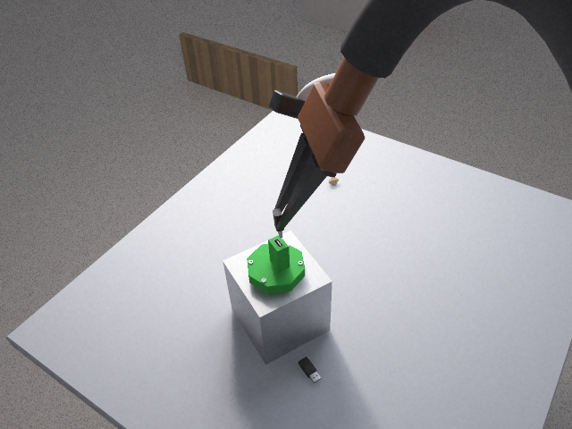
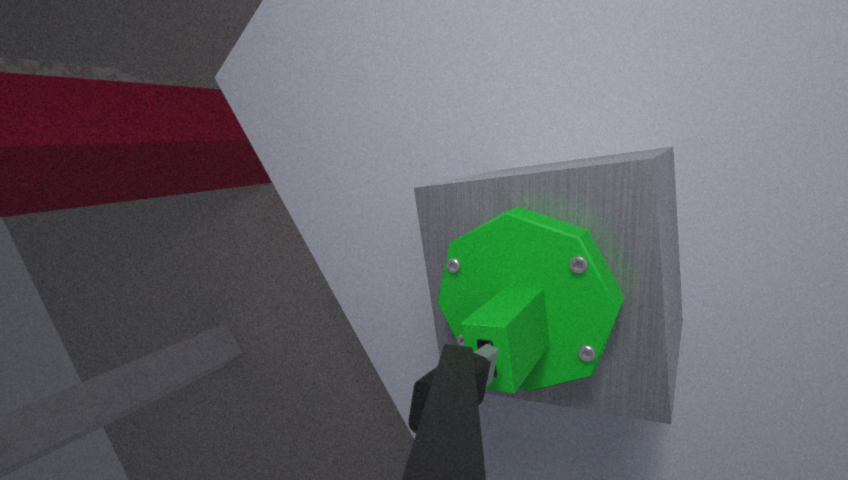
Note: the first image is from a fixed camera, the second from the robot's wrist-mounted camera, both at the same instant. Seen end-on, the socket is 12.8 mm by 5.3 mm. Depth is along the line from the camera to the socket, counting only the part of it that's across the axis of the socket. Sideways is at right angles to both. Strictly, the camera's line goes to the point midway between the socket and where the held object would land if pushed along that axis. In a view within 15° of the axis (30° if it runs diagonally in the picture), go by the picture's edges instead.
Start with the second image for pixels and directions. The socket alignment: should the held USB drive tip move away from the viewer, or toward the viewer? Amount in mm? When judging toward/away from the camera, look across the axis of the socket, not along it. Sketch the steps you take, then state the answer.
The second image: leading end at (489, 362), socket at (486, 358)
The first image: leading end at (280, 234), socket at (278, 243)
Let g be the gap along the axis, d the offset away from the second image's camera, and s the offset to the right in the second image
s ≈ 1.6 mm
In the second image it looks 0.5 mm out along the axis: 0.6 g + 0.8 d - 0.01 s = 0.5
In the first image it looks 10.2 mm out along the axis: 0.67 g - 0.71 d - 0.23 s = 10.2
Solving: g = 9.2 mm, d = -6.2 mm
Answer: 6.2 mm away
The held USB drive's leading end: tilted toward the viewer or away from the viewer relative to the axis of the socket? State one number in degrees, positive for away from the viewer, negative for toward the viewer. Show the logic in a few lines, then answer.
If it were straight, the held USB drive would be seen about 37° from end-on
It's seen about 32° from end-on
Its back end leans 37 - 32 = 5° toward the viewer, so its leading end points away from the viewer
Answer: 5
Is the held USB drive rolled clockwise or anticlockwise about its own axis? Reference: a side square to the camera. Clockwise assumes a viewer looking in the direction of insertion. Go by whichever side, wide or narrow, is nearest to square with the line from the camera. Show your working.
Across its leading end, its midline runs from (483, 360) to (495, 365)
Square to the camera, that would run from (485, 356) to (493, 368)
So it's rolled about 36° anticlockwise
Answer: Anticlockwise
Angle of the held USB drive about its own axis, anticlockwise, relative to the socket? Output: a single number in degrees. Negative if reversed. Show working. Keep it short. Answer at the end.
Across its leading end, its midline runs from (483, 360) to (495, 365)
Matched to the socket, that would run from (483, 361) to (495, 363)
So it's rolled about 16° clockwise
Answer: -16
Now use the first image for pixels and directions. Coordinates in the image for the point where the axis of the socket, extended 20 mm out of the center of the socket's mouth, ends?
(277, 232)
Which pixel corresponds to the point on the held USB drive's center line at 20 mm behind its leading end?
(278, 223)
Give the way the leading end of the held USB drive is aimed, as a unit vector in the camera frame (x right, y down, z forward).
[0.10, 0.78, 0.62]
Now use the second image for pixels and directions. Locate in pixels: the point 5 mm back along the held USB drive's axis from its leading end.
(482, 367)
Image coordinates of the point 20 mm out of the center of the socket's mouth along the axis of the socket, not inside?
(460, 386)
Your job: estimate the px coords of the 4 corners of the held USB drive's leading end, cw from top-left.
(486, 343), (499, 348), (492, 382), (480, 376)
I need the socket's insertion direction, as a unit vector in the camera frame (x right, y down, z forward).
[0.52, -0.22, 0.83]
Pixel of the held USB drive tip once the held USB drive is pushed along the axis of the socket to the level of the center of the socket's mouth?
(500, 350)
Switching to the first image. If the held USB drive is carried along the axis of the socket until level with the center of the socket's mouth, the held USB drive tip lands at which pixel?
(280, 239)
